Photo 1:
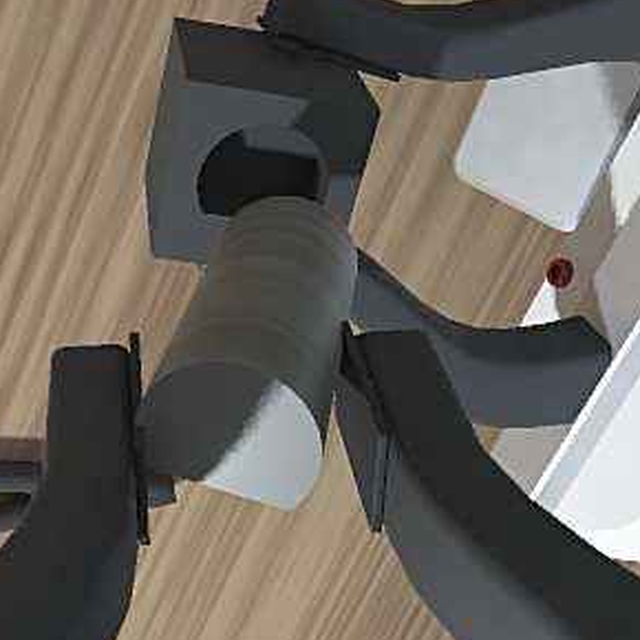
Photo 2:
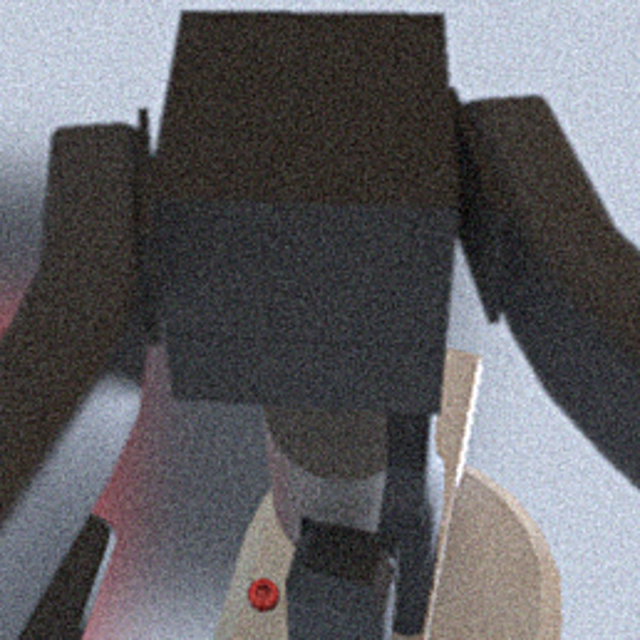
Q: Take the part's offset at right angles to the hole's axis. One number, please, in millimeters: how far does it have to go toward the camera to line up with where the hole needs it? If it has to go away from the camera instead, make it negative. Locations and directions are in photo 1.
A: +3.3 mm

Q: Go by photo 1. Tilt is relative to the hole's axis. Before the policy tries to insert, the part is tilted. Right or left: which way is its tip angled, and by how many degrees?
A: Right, 14 degrees

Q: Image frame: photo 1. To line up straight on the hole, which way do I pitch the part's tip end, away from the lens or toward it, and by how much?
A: Toward the lens, 9°

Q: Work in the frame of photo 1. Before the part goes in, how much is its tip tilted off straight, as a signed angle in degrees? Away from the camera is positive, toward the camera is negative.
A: +9°
